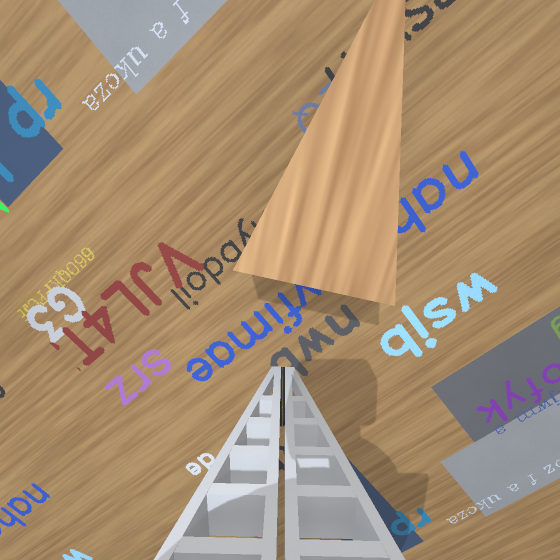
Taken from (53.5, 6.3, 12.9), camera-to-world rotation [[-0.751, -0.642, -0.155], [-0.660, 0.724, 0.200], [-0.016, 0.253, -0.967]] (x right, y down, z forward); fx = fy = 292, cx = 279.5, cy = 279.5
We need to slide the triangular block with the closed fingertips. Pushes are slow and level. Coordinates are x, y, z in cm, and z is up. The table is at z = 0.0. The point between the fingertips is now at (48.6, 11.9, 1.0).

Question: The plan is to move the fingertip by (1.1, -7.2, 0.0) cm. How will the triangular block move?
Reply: It slides, and turns counterclockwise by about 25° (seen from above).

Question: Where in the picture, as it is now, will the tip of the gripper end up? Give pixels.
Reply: (381, 236)
